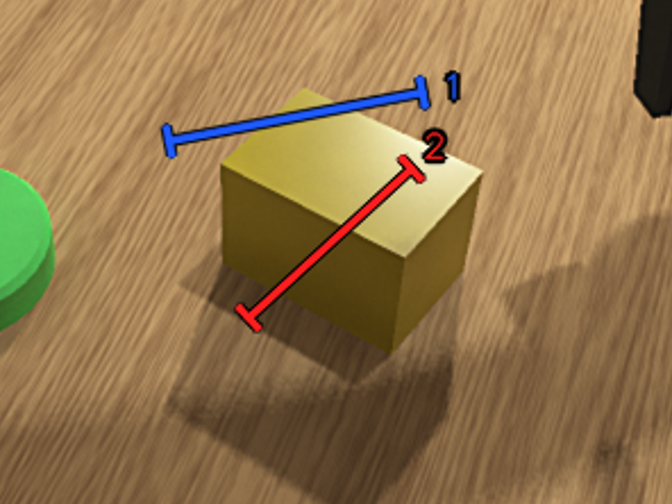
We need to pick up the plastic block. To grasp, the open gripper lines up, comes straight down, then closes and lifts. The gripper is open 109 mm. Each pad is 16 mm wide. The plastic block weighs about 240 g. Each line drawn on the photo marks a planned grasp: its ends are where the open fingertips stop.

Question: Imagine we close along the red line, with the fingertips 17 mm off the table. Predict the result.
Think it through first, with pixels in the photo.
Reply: Open fingertips: [248, 317] and [411, 168]
Way in: clear.
The fingers overlap it by 39 mm from their tips.
Width at the pads: 57 mm
Once gripped, the pads press on it head-on.
Weight: about 240 g
Center of mass: [346, 219], 3 mm horizontally from the middle of where it's gripped
The pads can hold that.
Answer: It's held firmly, and lifts cleanly.
